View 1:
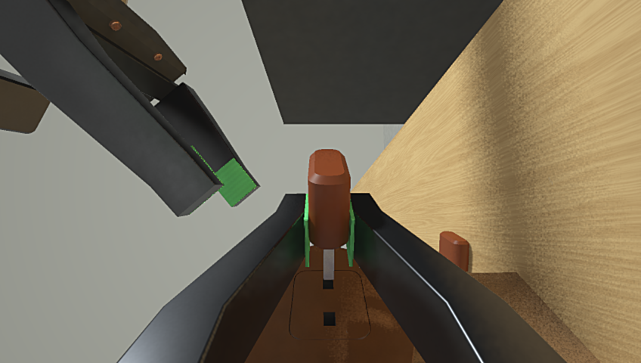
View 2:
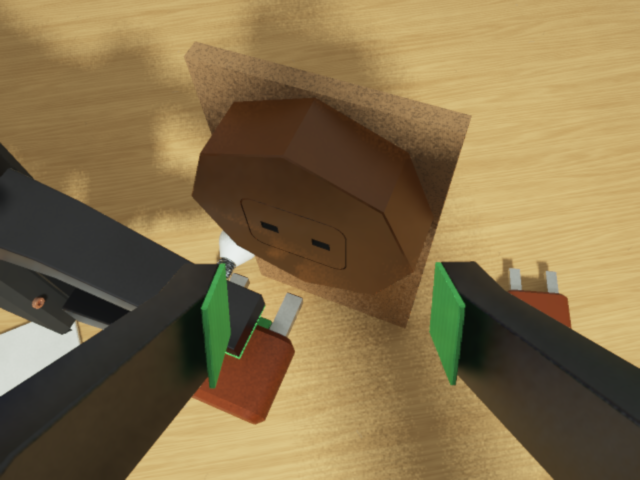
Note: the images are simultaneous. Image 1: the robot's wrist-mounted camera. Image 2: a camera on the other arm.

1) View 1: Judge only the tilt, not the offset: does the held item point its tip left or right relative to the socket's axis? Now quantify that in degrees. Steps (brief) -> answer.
Tip at [327, 258]
30 mm back along its center line: [328, 197]
If it were straight, that would be at [328, 197]
The difference has a component of 0.1 px left
At about 2.47 px/mm, that's 0.1 / 2.47 = 0.0 mm
Its back end leans asin(0.0 / 30) = 0° that way
Answer: 0 degrees

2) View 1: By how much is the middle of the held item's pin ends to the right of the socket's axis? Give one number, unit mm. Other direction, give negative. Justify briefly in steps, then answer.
Tip at [327, 258], socket at [328, 300]
Gap along the axis ≈ 23.5 mm
Pushed straight in, it lands at [327, 300]
Its miss has a component of 1.3 px left
Scale that way ≈ 2.12 px/mm
Offset = 1.3 / 2.12 = 0.6 mm
Answer: -0.6
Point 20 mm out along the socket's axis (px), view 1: [329, 265]
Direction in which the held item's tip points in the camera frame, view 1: [0.00, 0.93, 0.37]
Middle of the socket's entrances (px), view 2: [294, 235]
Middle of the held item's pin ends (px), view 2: [268, 286]
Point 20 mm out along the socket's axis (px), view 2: [273, 279]
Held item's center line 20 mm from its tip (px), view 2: [244, 335]
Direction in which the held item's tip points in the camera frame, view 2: [0.38, -0.82, 0.43]
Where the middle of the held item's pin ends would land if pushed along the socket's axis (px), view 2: [294, 235]

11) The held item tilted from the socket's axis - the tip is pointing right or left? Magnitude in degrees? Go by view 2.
0 degrees

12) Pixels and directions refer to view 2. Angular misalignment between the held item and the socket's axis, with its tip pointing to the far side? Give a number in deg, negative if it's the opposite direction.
0
